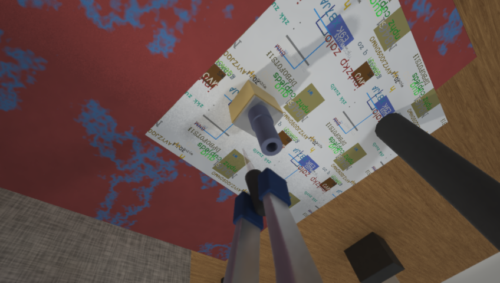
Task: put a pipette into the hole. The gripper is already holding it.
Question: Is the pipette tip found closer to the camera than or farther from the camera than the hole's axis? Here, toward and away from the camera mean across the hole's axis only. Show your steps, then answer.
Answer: Tip at x=242, y=149, hole at x=272, y=147
Gap along the axis ≈ 1.1 mm
Pushed straight in, it lands at x=242, y=148
Its miss has a component of 8.0 px closer to the camera
Scale that way ≈ 0.81 px/mm
Offset = 8.0 / 0.81 = 9.9 mm
=> closer

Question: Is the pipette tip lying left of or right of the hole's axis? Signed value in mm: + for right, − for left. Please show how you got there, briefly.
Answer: Tip at x=242, y=149, hole at x=272, y=147
Gap along the axis ≈ 1.1 mm
Pushed straight in, it lands at x=242, y=148
Its miss has a component of 28.1 px left
Scale that way ≈ 1.01 px/mm
Offset = 28.1 / 1.01 = 27.8 mm
=> -27.8

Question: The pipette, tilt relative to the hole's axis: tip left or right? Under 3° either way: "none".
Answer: left

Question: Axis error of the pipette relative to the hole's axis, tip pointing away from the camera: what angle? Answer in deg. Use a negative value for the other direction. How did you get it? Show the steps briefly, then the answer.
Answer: If it were straight, the pipette would be seen about 36° from end-on
It's seen about 31° from end-on
Its rear end leans 36 - 31 = 5° closer to the camera, so its tip points farther from the camera
=> +5

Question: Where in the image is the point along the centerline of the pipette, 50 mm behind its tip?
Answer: x=254, y=179

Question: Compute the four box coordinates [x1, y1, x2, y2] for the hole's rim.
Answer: [266, 142, 277, 152]

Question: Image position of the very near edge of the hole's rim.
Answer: x=270, y=142

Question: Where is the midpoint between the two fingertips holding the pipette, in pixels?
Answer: x=260, y=190

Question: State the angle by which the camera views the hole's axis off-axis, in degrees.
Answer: 38°

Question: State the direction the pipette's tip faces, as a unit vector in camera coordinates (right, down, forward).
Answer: [-0.21, -0.45, 0.87]

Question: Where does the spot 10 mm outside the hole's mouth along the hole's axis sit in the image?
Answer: x=274, y=153

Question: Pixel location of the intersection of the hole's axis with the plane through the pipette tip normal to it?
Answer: x=272, y=147

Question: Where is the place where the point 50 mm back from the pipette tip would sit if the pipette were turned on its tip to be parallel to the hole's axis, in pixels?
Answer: x=251, y=184
